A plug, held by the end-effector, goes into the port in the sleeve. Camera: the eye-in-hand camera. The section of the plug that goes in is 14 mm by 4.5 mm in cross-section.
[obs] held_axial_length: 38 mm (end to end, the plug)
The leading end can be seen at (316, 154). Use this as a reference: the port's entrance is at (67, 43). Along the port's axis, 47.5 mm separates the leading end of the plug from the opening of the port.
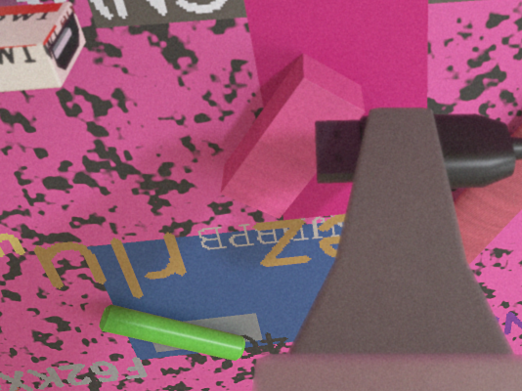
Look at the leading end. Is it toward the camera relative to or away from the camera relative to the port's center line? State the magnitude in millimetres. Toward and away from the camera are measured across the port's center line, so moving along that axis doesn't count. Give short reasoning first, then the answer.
Leading end at (316, 154), port at (67, 43)
Gap along the axis ≈ 47.5 mm
Pushed straight in, it lands at (62, 177)
Its miss has a component of 24.3 px toward the camera
Scale that way ≈ 2.12 px/mm
Offset = 24.3 / 2.12 = 11.5 mm
So: toward, 11.5 mm

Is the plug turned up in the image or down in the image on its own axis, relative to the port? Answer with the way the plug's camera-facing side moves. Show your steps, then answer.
Across its leading end, its midline runs from (315, 128) to (317, 182)
Matched to the port, that would run from (315, 133) to (316, 176)
So it's rolled about 11° down in the image
So: down

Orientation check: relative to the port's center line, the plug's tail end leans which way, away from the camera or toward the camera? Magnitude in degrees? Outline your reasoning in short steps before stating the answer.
If it were straight, the plug would be seen about 88° from end-on
It's seen about 90° from end-on
Its tail end leans 90 - 88 = 2° away from the camera, so its leading end points toward the camera
So: away, 2°

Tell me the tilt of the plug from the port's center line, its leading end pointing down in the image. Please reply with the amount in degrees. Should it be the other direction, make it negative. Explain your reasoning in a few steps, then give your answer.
Leading end at (316, 154)
30 mm back along its center line: (466, 150)
If it were straight, that would be at (467, 140)
The difference has a component of 9.8 px down in the image
At about 4.97 px/mm, that's 9.8 / 4.97 = 2.0 mm
Its tail end leans asin(2.0 / 30) = 4° that way, so its leading end points up in the image
So: -4
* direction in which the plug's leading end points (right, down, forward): [-0.99, 0.03, -0.14]
